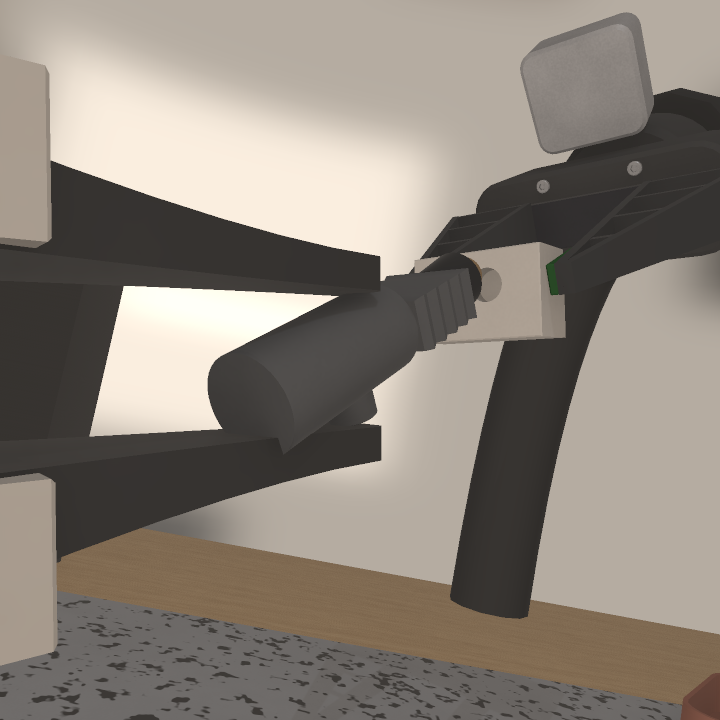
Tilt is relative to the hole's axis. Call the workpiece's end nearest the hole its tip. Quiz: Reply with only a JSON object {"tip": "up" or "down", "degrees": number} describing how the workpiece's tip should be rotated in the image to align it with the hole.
{"tip": "down", "degrees": 21}
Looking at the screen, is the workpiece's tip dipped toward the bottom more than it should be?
No
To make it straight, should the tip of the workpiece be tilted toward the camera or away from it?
The tip should be tilted 5° toward the camera.
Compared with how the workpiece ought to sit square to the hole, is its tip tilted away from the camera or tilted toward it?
Away from the camera
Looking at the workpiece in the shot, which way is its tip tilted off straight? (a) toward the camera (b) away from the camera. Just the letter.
b
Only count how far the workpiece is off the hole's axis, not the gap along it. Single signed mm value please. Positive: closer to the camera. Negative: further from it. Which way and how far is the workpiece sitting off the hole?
10
